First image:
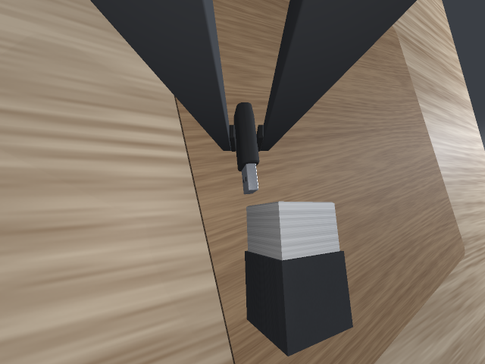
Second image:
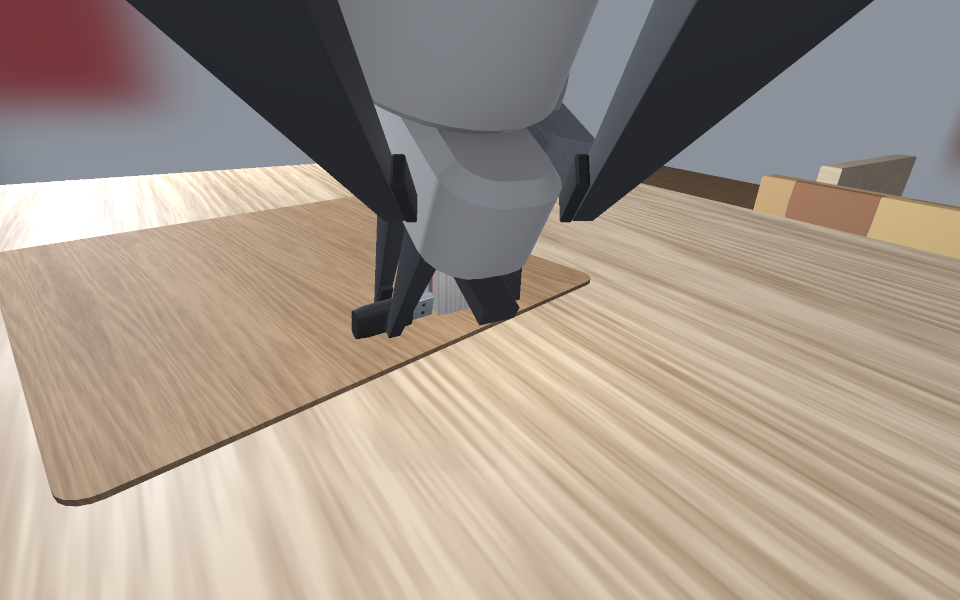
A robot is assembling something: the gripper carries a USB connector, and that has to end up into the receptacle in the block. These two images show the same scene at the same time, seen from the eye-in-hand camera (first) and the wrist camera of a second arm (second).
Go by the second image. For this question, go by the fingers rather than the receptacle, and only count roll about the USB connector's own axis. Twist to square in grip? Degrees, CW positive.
+10.1°
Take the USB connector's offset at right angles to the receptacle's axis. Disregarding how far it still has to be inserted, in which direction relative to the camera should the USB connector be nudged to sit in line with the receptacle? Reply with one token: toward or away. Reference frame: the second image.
away
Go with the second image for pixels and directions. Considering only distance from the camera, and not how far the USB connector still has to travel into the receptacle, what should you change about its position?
Move it farther from the camera
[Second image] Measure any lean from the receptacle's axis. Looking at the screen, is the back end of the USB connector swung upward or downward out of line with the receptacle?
downward
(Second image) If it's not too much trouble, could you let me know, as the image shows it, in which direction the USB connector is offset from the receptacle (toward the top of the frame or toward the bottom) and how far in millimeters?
Toward the bottom of the frame, 9.3 mm
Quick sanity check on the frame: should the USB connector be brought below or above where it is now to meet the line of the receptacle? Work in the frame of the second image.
Above
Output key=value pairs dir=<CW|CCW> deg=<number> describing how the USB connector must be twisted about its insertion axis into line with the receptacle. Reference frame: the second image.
dir=CCW deg=17.4
